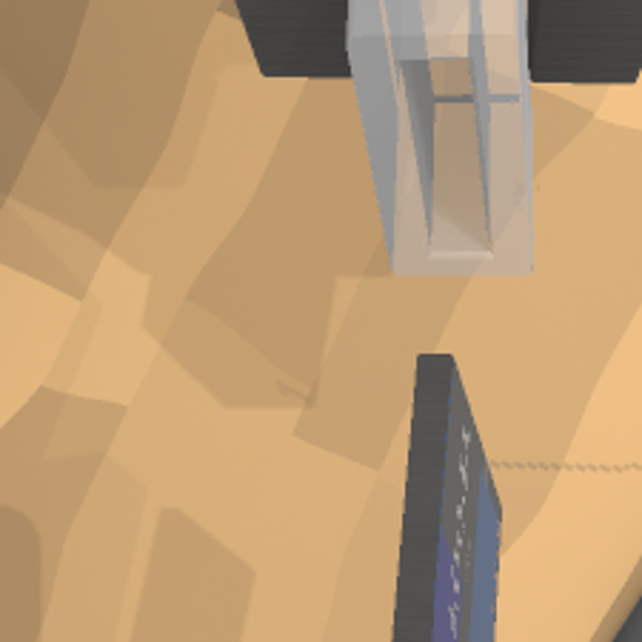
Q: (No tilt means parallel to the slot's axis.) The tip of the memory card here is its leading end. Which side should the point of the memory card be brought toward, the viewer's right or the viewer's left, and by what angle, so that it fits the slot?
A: The viewer's left, 3°
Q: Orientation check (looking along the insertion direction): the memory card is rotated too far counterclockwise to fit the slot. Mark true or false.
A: True
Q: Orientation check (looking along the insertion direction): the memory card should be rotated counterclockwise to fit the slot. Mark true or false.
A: False
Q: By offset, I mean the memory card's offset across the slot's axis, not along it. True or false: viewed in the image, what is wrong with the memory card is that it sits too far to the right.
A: True
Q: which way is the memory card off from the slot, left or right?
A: right
